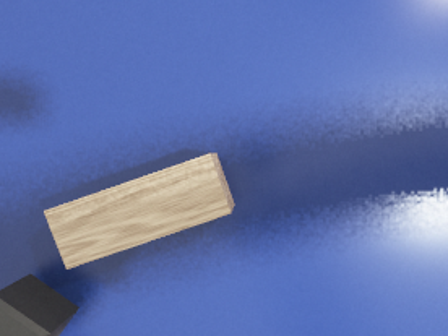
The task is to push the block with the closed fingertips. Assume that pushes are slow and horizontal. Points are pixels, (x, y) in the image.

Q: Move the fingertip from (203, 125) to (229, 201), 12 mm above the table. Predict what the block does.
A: It slides, and turns clockwise by about 35° (seen from above).

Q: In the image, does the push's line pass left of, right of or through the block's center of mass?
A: Right of it
